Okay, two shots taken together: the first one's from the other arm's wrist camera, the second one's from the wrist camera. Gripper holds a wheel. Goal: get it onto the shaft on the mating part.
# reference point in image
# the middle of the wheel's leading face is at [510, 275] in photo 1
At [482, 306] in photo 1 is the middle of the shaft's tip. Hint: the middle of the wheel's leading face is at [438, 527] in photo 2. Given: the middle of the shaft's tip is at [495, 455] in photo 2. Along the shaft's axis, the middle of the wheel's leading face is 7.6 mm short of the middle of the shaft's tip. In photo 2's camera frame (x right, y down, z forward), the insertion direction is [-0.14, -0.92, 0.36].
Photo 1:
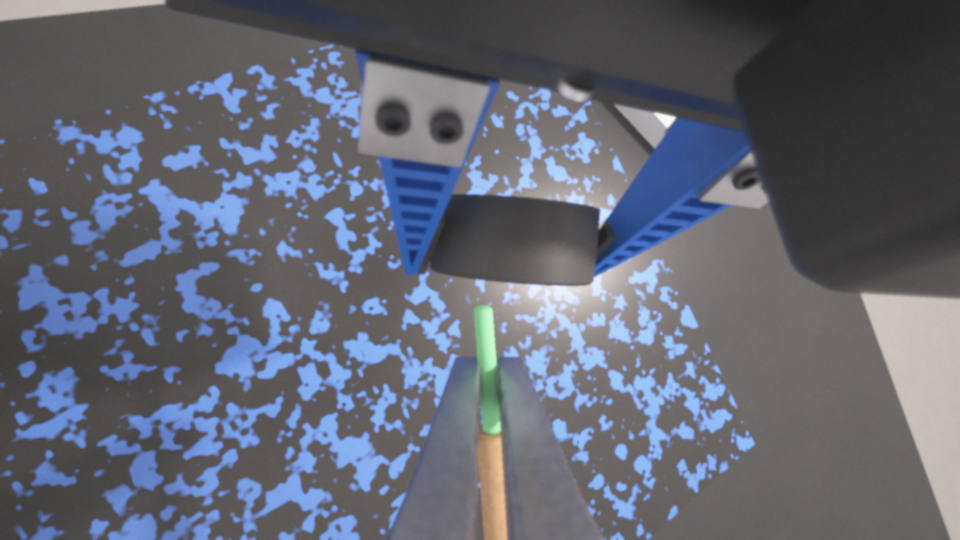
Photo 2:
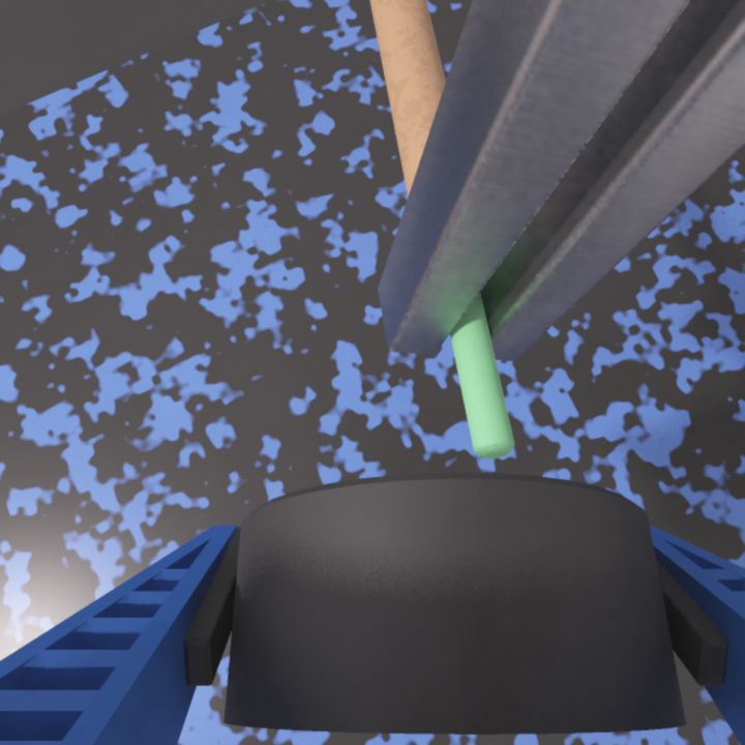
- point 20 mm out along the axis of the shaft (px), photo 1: [477, 232]
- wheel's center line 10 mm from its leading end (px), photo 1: [513, 239]
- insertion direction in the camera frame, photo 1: [0.08, 1.00, 0.02]
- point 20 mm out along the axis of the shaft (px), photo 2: [533, 631]
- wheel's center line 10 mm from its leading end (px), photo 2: [442, 620]
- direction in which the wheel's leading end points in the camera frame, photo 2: [0.00, -0.90, 0.43]
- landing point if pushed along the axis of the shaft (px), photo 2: [427, 463]
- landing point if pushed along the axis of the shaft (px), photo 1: [512, 302]
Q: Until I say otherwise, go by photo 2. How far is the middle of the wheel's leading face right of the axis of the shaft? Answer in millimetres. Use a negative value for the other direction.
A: -8.2
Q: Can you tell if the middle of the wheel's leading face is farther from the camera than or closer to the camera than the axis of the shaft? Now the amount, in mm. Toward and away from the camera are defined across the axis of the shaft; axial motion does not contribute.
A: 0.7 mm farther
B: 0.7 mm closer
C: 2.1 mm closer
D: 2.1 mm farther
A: C
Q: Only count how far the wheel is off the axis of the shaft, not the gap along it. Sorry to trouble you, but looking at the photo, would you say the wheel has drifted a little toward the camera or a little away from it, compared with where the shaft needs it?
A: toward
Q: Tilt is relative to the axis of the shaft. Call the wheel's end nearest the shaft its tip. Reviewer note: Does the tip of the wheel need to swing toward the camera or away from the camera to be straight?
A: The tip needs to swing 6° toward the camera.
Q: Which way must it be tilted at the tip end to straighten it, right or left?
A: left
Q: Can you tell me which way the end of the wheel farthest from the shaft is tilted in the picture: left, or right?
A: Left
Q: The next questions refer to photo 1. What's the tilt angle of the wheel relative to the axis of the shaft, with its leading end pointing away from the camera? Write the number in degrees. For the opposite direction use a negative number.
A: 1
